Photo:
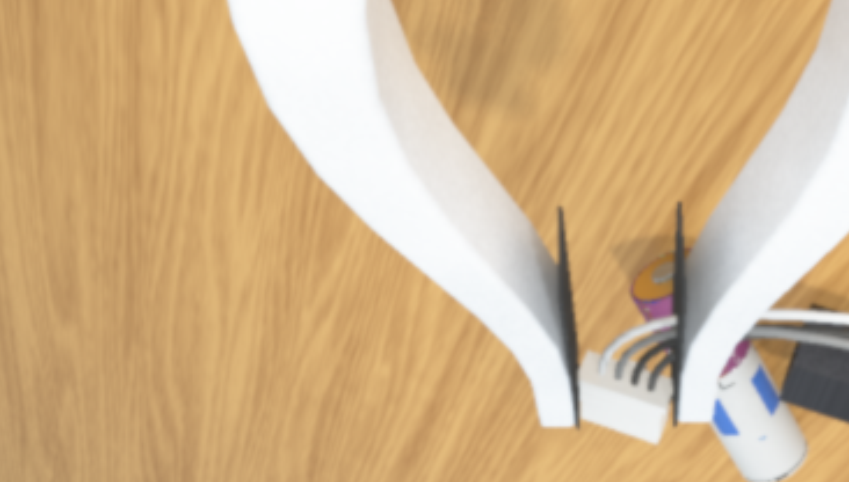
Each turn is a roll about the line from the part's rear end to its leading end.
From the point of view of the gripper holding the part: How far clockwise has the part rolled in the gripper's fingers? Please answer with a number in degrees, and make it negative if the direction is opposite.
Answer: 22.0
